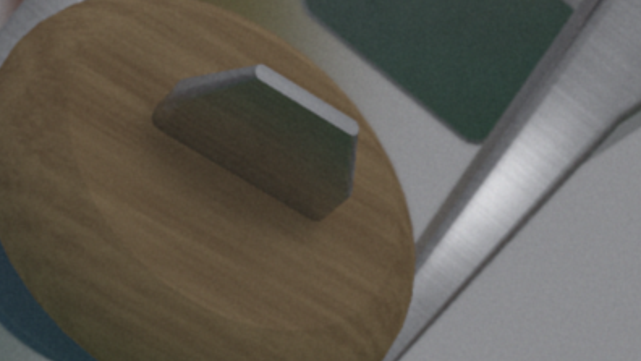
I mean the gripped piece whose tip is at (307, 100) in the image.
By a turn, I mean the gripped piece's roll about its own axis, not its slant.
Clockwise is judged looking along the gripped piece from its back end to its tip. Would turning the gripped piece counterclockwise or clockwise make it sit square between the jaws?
Counterclockwise
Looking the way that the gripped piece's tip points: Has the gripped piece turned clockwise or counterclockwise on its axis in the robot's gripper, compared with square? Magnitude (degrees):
Clockwise, 17.6 degrees
